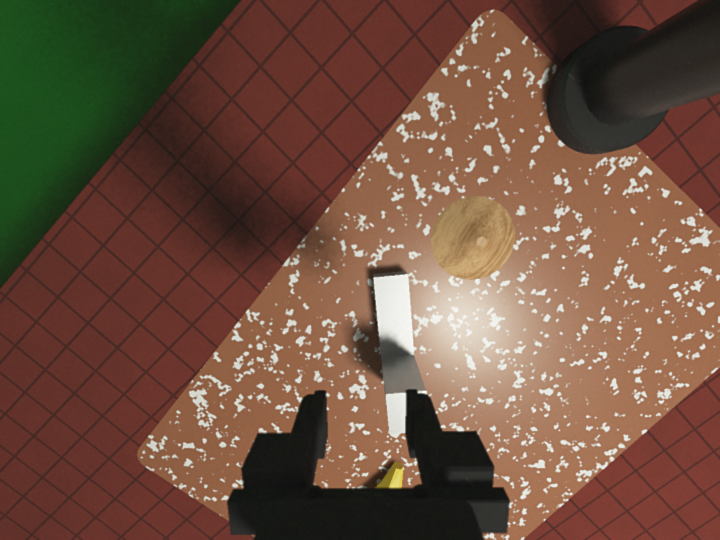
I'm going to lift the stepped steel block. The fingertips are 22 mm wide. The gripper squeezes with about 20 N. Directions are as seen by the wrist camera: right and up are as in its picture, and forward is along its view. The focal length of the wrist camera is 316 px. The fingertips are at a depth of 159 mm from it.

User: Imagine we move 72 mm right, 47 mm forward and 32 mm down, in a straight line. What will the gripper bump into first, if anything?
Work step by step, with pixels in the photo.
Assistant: Path of the gripper's tip: [366, 412] to [475, 429]
Height above the table: 146 mm to 105 mm
Nothing is in the way.
Answer: Nothing
